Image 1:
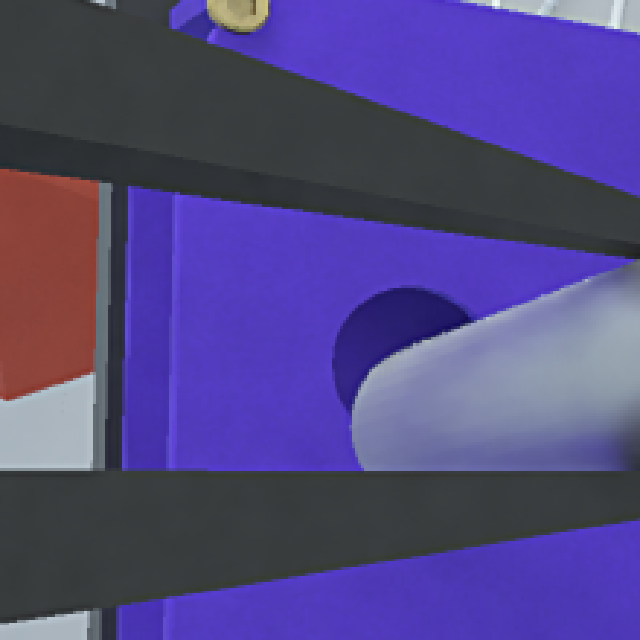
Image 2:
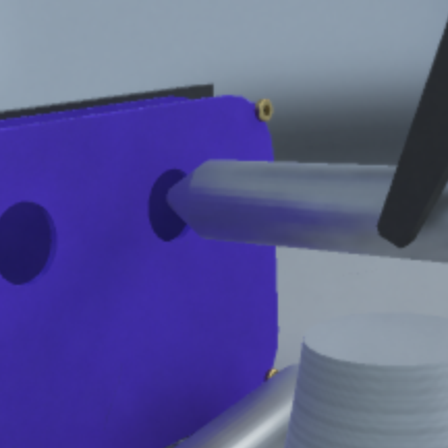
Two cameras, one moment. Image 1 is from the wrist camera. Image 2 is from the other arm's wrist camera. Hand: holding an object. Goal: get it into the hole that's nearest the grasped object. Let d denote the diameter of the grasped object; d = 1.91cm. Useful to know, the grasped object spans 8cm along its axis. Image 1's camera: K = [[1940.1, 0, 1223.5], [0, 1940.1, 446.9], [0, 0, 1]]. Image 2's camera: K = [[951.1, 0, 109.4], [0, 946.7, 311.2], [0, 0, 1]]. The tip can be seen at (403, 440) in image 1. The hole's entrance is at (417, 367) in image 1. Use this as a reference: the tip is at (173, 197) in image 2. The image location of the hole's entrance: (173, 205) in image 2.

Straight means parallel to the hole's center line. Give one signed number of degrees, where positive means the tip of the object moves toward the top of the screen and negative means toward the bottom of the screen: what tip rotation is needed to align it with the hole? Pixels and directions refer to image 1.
4
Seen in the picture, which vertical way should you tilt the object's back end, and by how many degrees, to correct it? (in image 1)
Down, 4°
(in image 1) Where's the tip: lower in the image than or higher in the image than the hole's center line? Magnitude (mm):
8.2 mm lower
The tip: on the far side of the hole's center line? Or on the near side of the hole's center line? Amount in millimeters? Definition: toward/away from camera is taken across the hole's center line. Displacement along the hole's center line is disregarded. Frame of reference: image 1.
6.0 mm to the near side
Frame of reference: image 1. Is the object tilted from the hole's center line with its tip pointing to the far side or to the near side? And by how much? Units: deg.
1 deg to the near side
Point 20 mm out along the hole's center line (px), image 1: (481, 355)
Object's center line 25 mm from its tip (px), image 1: (489, 415)
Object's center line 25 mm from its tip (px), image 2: (259, 202)
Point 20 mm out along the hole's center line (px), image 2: (233, 210)
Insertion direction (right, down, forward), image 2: [-0.71, -0.14, 0.69]
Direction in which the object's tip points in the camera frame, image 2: [-0.75, -0.13, 0.65]
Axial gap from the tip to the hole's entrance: 8.4 mm
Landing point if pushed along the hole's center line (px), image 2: (148, 195)
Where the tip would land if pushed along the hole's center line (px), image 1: (378, 442)
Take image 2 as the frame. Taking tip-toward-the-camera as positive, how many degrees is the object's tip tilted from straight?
4 degrees
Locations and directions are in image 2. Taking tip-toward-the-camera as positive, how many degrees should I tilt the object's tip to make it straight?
-4 degrees
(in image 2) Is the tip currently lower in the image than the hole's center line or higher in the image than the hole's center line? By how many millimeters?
2.2 mm higher
